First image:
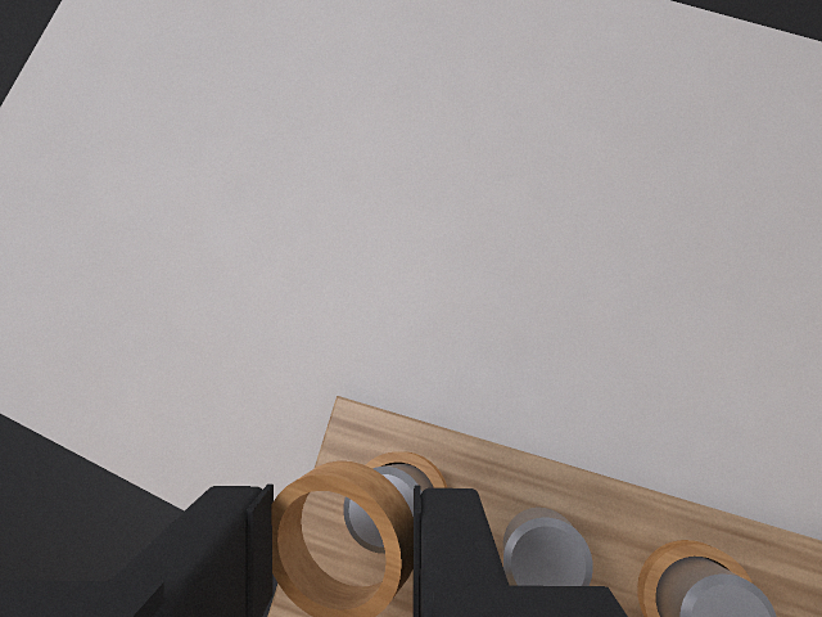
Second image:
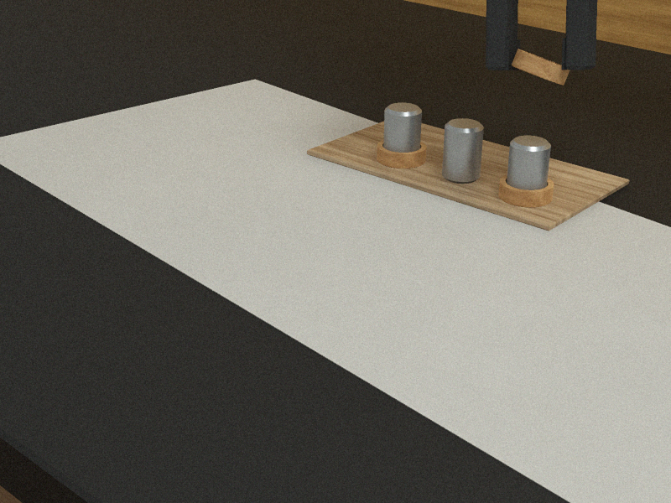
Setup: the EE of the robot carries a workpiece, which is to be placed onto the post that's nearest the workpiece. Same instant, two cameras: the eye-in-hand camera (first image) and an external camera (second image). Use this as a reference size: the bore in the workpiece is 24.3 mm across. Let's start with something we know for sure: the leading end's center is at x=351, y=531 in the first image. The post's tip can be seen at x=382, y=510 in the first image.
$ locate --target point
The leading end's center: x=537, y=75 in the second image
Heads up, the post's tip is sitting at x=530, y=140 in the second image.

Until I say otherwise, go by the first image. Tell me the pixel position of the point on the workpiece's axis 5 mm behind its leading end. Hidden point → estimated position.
x=340, y=541

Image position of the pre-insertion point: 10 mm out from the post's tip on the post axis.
x=375, y=513

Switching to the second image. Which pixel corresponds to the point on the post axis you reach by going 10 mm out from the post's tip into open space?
x=532, y=124

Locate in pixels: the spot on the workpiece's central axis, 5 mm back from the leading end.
x=540, y=66

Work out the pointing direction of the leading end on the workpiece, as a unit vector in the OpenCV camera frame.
[-0.34, 0.91, 0.25]

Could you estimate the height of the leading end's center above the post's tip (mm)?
38

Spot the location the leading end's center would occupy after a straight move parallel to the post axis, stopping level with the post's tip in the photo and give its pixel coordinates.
x=531, y=140

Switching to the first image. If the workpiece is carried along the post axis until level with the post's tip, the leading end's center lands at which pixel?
x=383, y=513

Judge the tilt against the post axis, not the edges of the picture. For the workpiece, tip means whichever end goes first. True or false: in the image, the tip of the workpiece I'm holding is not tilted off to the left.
True

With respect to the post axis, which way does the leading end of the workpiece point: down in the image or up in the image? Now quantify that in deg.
16 deg up

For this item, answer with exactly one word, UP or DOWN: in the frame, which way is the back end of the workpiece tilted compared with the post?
DOWN

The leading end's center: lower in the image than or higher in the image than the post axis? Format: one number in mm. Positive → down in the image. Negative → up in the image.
1

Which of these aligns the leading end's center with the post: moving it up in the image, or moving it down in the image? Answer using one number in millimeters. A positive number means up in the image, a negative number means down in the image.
1
